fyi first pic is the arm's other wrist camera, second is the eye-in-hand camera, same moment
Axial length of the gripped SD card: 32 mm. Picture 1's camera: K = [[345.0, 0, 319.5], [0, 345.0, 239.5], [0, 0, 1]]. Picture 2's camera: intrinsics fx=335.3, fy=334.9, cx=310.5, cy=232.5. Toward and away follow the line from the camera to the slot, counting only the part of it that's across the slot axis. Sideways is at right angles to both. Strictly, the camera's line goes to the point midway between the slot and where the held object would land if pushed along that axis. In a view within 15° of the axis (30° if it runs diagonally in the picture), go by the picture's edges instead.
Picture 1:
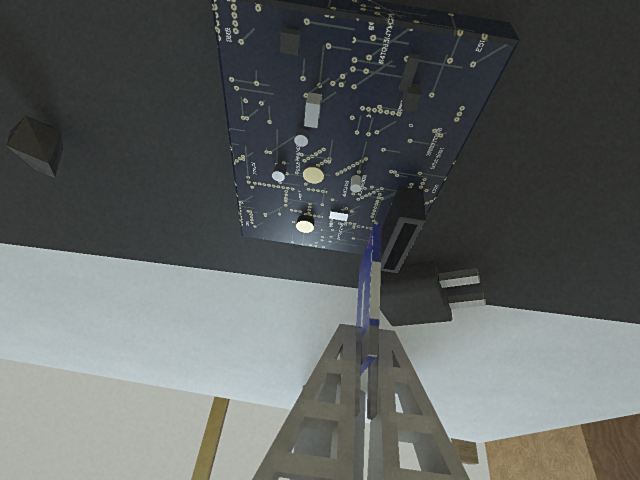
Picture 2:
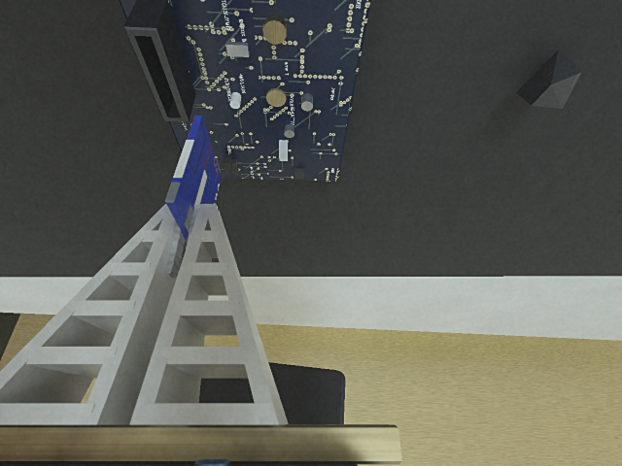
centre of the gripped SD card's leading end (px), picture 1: [369, 247]
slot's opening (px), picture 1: [398, 248]
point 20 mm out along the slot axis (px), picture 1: [400, 302]
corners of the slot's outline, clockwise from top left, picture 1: [404, 222], [417, 224], [394, 270], [382, 268]
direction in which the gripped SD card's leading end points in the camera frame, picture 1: [0.11, -0.85, 0.51]
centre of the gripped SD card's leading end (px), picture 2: [209, 149]
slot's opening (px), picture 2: [160, 81]
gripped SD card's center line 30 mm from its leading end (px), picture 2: [187, 227]
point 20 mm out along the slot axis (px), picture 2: [143, 131]
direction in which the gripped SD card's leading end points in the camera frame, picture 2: [0.01, -0.81, 0.59]
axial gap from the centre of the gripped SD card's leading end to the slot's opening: 12 mm
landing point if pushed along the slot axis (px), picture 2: [214, 121]
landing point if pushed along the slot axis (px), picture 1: [370, 215]
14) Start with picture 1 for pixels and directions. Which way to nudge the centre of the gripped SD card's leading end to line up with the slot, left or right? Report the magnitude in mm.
right, 9 mm
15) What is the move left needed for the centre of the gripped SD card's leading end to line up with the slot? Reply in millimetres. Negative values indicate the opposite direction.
-9
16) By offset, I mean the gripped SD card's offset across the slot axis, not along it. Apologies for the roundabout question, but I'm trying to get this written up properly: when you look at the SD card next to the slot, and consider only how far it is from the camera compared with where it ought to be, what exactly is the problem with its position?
It's too close to the camera
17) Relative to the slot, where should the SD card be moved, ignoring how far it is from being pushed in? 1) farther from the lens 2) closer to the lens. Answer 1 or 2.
1
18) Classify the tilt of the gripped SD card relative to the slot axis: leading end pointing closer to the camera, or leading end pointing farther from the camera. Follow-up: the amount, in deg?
closer, 6 degrees
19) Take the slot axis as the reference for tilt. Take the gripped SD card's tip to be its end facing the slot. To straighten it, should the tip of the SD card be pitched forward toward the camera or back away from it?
The tip should be pitched back away from the camera.
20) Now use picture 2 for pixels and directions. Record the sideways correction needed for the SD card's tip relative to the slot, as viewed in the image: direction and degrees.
Left, 3°
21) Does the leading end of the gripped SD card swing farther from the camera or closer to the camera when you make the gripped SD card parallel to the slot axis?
closer
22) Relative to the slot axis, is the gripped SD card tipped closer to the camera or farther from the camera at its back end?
closer
